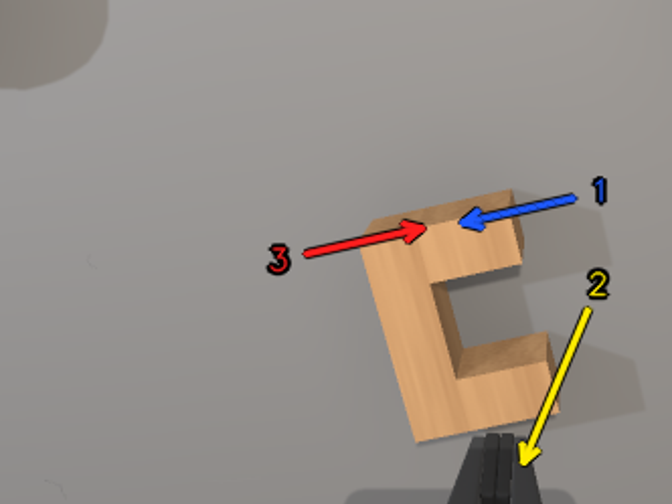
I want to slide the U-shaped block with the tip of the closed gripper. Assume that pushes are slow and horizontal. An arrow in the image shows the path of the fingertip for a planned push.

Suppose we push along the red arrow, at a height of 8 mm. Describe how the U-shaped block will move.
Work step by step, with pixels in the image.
The push goes from (306, 253) to (421, 228).
In the image, it goes mostly right.
The center of mass is at (452, 316). Projected to the push's height, it's at (454, 310).
The push's line passes above the center of mass.
Pushing right, above the center of mass, turns it clockwise.
Answer: It slides, and turns clockwise by about 25° (seen from above).
